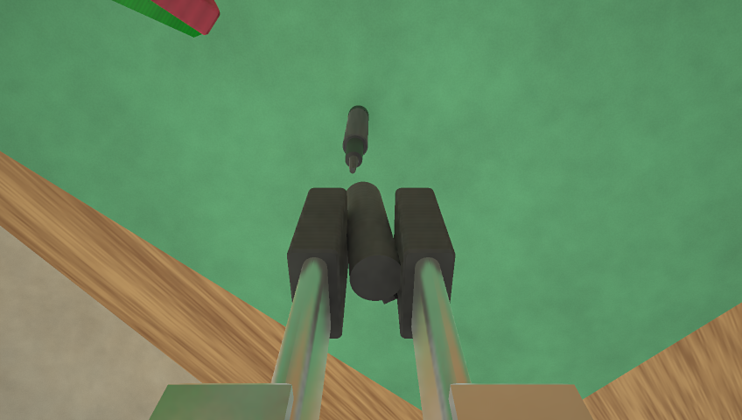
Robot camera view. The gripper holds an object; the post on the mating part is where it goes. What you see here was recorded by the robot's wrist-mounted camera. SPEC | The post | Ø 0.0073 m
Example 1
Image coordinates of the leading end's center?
(362, 198)
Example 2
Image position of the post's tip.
(352, 170)
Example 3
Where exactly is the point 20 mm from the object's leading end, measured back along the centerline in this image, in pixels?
(367, 228)
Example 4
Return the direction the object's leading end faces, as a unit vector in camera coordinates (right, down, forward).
[-0.09, -0.42, 0.90]
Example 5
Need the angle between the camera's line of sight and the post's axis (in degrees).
21
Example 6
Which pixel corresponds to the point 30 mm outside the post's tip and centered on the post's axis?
(348, 208)
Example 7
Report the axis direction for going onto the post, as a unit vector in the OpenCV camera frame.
[0.00, -0.45, 0.89]
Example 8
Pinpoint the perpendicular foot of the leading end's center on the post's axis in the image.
(350, 193)
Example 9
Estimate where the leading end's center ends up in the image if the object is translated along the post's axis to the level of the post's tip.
(363, 175)
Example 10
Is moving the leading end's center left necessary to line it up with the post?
yes
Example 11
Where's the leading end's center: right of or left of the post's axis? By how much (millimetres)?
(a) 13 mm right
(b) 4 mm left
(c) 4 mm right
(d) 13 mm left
c
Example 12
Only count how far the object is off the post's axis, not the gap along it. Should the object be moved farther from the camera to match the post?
No
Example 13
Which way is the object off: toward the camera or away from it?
Away from the camera, 2 mm.
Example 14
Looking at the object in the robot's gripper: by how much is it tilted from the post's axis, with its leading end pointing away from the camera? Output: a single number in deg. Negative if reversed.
+2
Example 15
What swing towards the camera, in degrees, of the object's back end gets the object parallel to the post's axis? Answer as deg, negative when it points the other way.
-2
